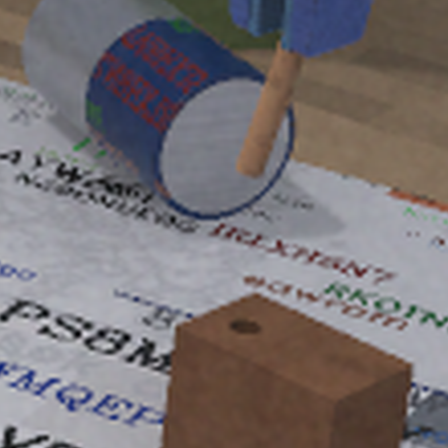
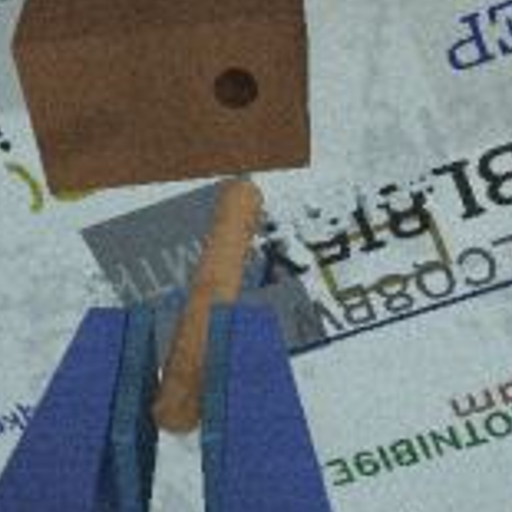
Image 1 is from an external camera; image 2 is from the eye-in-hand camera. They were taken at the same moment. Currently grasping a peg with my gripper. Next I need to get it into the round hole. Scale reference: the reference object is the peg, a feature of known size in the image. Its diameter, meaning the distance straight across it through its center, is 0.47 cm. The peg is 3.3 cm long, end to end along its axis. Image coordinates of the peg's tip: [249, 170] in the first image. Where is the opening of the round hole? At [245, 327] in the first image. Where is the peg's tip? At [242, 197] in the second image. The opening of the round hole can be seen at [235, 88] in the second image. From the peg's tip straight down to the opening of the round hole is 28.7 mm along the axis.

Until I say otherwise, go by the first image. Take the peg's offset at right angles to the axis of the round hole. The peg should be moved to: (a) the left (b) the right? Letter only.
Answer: b

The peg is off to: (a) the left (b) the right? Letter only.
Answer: a

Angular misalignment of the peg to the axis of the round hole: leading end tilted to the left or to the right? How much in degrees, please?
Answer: Left, 11°
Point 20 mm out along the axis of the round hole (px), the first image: [260, 219]
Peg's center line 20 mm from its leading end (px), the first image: [287, 64]
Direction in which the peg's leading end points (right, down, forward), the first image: [-0.24, 0.83, 0.50]
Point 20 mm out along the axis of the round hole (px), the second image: [230, 174]
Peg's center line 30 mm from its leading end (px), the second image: [182, 394]
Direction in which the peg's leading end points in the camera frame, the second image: [0.16, -0.70, 0.69]
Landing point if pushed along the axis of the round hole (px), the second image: [248, 70]
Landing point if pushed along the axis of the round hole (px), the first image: [228, 326]
